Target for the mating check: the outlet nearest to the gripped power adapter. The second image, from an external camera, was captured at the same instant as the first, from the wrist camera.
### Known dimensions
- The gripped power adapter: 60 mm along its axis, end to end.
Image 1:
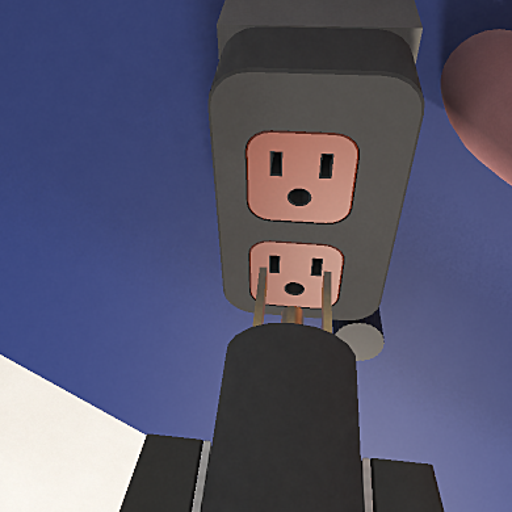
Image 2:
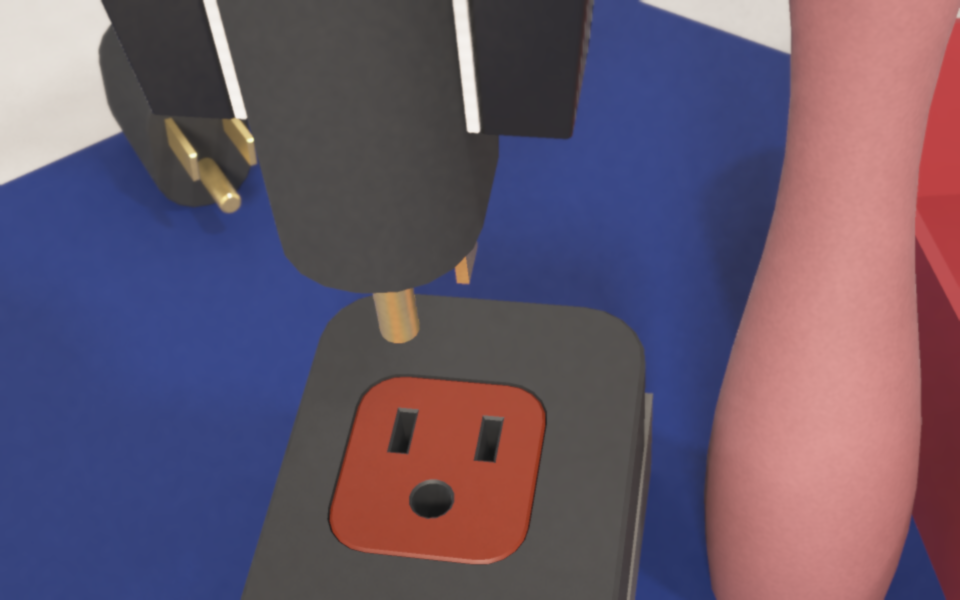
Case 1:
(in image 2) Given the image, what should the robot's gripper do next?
It's lined up and straight, so push it straight in.
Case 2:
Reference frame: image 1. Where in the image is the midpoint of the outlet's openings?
(300, 180)
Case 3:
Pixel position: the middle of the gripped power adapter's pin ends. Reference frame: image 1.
(293, 293)
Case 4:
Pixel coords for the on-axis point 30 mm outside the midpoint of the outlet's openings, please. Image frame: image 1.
(295, 268)
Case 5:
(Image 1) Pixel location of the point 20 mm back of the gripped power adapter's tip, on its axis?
(289, 381)
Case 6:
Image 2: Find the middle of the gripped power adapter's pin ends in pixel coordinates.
(410, 293)
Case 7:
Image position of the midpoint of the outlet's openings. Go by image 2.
(439, 464)
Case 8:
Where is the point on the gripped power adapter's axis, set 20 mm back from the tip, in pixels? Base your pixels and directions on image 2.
(390, 177)
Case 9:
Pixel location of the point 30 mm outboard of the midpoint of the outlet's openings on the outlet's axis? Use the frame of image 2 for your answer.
(416, 331)
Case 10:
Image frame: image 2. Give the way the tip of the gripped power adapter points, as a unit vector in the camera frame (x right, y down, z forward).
[0.08, 0.65, 0.76]
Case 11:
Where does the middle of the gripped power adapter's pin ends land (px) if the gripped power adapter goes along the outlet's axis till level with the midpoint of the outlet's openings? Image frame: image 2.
(439, 463)
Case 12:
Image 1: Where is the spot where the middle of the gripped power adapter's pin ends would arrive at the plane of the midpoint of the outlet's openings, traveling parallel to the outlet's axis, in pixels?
(300, 180)
